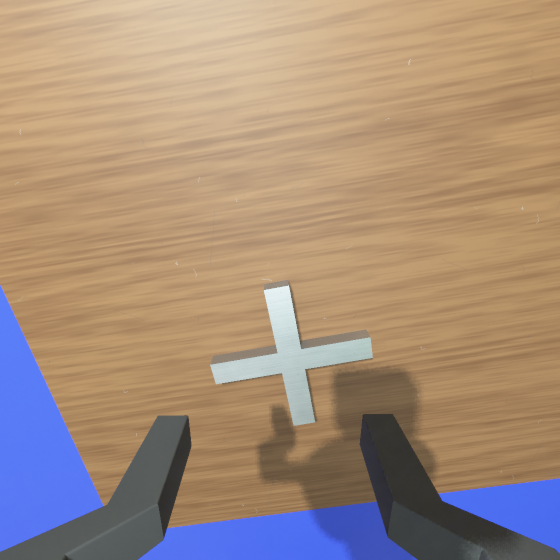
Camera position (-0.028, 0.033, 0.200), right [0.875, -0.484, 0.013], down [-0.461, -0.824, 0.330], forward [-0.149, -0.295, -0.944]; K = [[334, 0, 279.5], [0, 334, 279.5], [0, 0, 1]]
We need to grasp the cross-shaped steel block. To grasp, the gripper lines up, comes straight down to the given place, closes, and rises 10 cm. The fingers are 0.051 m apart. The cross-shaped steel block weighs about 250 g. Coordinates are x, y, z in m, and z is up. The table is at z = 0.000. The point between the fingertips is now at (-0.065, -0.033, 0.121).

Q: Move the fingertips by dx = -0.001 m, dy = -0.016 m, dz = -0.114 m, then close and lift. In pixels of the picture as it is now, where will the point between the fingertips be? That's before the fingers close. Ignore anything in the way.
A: (286, 312)

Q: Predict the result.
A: It's held firmly, and lifts cleanly.
